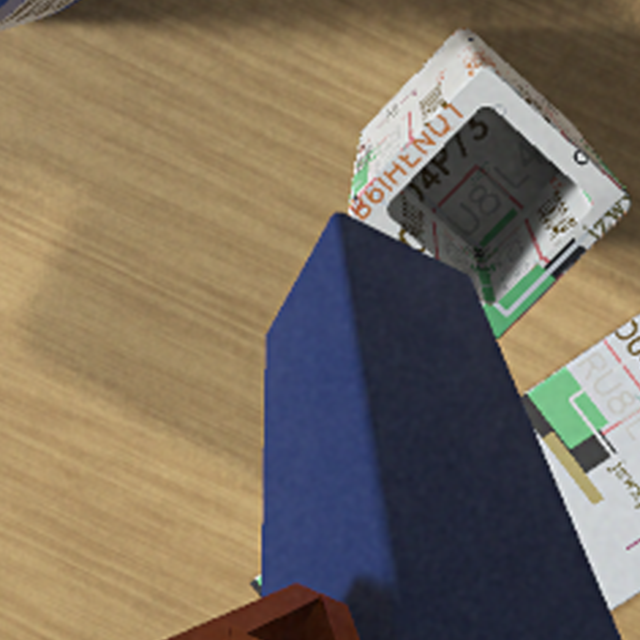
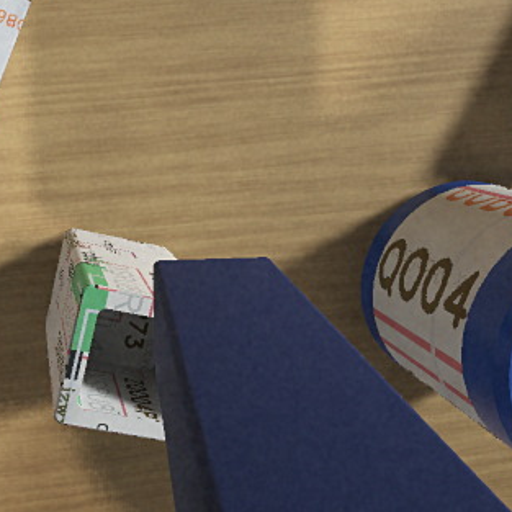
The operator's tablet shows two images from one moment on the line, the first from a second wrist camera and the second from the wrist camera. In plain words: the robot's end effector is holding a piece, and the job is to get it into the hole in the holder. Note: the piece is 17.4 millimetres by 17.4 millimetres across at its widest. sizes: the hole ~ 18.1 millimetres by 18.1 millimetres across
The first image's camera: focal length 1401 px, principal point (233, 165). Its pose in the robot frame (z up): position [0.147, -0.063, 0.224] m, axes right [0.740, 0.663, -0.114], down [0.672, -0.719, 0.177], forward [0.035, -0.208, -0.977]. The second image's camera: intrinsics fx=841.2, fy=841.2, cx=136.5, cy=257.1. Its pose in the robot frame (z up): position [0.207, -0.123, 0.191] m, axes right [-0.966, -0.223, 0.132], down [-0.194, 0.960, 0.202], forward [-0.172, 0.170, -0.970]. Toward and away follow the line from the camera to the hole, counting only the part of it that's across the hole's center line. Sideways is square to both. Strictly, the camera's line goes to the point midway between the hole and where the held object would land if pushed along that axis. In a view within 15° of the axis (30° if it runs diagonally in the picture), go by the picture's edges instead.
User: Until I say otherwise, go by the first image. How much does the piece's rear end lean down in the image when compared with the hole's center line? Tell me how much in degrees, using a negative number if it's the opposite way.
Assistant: 4
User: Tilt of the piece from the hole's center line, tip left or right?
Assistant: left
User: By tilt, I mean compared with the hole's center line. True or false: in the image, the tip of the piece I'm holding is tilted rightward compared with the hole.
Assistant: False
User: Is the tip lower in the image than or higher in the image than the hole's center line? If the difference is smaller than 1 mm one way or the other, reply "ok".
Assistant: lower
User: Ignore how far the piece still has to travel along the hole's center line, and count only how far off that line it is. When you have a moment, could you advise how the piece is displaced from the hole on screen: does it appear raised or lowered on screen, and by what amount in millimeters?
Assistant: Lowered, 8.1 mm
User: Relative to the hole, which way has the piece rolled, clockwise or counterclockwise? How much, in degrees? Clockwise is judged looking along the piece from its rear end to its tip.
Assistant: 14° counterclockwise
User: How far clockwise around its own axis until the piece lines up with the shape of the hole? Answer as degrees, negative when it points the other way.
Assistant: 14
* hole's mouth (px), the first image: (488, 206)
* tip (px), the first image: (368, 310)
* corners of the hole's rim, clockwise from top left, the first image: (486, 100), (597, 203), (490, 309), (381, 209)
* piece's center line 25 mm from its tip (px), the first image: (385, 404)
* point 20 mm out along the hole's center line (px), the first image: (500, 245)
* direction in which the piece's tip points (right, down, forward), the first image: [0.03, -0.25, 0.97]
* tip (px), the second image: (212, 316)
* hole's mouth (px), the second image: (139, 367)
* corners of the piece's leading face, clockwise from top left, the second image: (152, 260), (271, 256), (271, 371), (155, 375)
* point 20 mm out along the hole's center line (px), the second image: (157, 412)
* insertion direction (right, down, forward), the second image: [-0.13, -0.20, 0.97]
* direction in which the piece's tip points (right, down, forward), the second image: [-0.02, -0.18, 0.98]
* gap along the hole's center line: 18.5 mm
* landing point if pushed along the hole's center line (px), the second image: (188, 286)
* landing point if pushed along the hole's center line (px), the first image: (371, 268)
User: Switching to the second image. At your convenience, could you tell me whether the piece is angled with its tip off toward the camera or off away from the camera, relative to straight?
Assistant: Away
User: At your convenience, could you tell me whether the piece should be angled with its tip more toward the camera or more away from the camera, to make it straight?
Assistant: Toward
